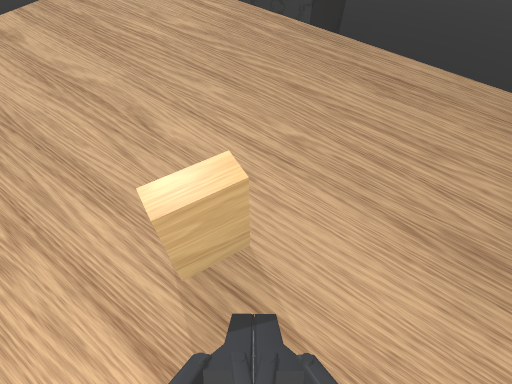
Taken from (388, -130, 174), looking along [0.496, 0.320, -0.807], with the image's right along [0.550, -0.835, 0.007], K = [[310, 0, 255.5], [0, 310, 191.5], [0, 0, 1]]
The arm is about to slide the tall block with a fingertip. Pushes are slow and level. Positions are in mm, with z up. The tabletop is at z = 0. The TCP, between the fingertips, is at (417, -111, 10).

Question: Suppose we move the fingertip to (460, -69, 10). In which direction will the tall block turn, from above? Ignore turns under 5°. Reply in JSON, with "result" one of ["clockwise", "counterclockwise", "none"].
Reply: {"result": "counterclockwise"}
